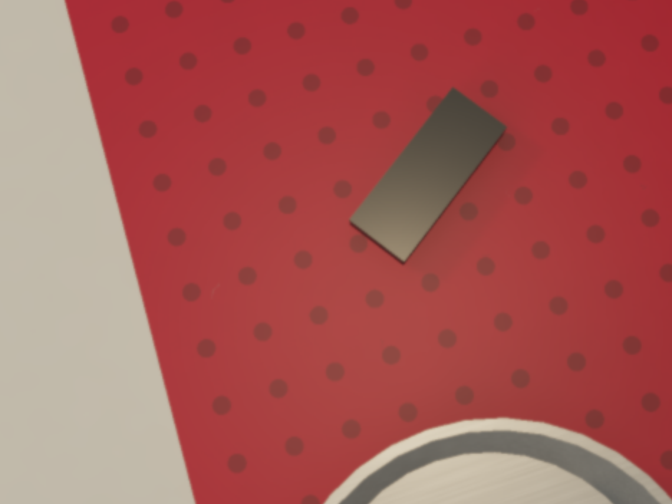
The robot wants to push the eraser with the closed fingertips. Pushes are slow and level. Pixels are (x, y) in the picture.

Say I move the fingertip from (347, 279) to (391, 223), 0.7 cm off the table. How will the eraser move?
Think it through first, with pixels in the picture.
In the picture, it goes mostly up.
The center of mass is at (427, 176).
The push's line passes through the center of mass.
Pushing up, through the center of mass, slides it with almost no turn.
Answer: It slides along with almost no turn.
